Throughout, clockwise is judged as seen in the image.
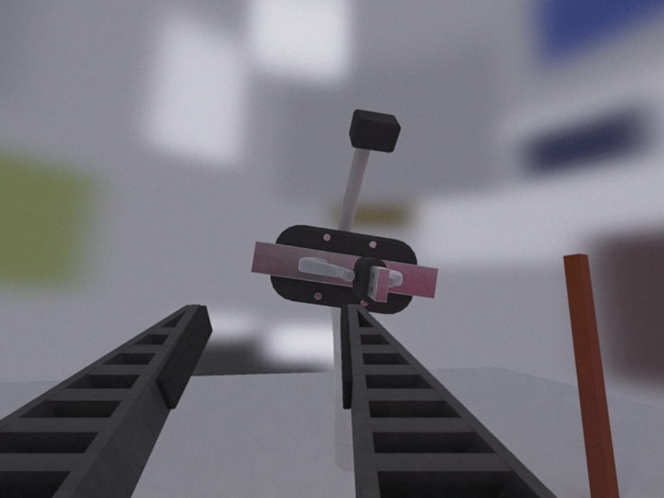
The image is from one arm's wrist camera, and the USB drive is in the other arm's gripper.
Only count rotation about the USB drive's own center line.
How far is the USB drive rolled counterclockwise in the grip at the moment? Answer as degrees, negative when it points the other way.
2
